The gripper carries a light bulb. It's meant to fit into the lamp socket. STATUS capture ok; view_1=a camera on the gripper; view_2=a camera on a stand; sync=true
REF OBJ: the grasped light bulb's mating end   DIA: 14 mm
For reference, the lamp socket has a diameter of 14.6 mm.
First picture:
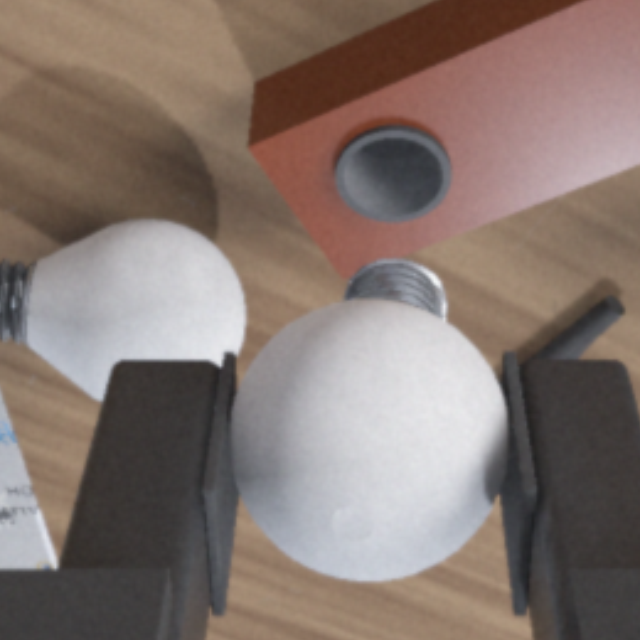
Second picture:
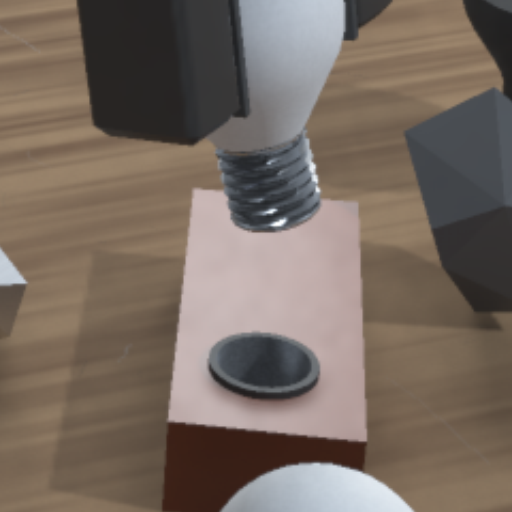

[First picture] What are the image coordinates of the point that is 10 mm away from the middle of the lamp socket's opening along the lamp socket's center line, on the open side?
(394, 221)

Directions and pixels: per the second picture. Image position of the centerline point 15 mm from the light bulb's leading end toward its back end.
(256, 123)

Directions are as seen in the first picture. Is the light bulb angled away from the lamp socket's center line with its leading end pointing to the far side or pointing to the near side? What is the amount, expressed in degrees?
far side, 14°

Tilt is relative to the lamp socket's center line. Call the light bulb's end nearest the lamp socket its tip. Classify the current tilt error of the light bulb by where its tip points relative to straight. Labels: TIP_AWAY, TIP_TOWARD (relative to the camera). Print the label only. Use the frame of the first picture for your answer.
TIP_AWAY

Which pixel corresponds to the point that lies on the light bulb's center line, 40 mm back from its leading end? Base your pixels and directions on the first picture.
(361, 479)

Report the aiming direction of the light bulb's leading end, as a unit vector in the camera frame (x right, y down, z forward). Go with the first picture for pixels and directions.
[0.11, -0.49, 0.86]

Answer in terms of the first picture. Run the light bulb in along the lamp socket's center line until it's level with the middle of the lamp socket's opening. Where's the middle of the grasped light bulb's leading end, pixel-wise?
(393, 177)

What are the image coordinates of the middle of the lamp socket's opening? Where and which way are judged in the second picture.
(264, 361)

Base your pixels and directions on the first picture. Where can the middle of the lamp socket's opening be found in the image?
(393, 177)

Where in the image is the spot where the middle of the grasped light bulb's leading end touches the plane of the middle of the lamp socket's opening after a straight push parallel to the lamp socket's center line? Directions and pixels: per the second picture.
(263, 361)

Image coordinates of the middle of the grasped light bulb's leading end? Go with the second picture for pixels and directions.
(276, 212)

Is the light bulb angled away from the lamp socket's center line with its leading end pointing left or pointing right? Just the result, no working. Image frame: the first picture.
right

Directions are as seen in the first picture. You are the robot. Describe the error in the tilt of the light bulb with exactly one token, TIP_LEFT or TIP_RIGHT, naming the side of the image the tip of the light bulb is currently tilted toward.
TIP_RIGHT

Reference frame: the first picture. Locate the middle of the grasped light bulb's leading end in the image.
(396, 301)

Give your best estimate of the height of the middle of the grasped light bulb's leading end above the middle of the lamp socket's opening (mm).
27 mm

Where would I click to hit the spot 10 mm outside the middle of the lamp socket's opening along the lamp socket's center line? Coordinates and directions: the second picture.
(268, 306)

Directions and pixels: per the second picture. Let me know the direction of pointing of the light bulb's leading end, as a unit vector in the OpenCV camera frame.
[0.28, 0.89, 0.36]
